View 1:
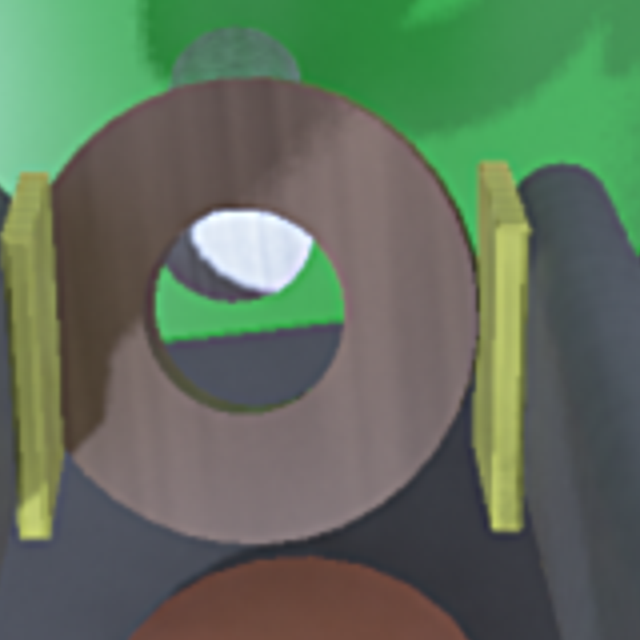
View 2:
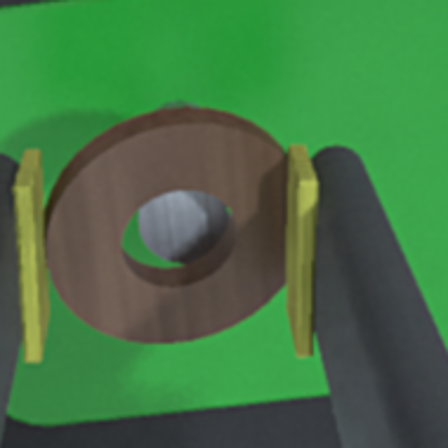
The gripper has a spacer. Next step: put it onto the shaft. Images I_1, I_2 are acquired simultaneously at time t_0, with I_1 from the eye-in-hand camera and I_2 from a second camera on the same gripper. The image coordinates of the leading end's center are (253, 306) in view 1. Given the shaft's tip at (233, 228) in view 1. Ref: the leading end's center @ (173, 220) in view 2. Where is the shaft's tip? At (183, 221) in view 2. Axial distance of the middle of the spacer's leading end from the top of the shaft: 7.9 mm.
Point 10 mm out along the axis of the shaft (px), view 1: (232, 275)
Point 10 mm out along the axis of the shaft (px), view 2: (185, 250)
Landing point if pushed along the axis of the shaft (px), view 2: (172, 199)
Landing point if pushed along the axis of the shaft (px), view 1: (253, 268)

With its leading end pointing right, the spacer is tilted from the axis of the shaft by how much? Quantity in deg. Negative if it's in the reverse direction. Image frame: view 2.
-10.0

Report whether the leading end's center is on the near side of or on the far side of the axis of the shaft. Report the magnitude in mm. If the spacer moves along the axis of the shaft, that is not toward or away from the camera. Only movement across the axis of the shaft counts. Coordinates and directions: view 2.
3 mm to the near side

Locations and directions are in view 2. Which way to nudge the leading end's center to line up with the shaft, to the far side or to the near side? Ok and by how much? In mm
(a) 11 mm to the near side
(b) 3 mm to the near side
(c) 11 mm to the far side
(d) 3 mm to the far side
d

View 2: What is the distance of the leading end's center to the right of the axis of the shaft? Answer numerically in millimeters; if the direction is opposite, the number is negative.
-1

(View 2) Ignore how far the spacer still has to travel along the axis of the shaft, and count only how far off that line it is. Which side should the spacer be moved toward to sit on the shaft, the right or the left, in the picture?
right

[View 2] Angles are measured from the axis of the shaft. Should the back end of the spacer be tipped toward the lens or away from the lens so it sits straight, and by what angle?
Toward the lens, 14.9°

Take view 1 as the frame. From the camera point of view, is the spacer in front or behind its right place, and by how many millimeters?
Behind, 3 mm

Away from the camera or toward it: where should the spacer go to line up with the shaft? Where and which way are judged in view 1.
Toward it
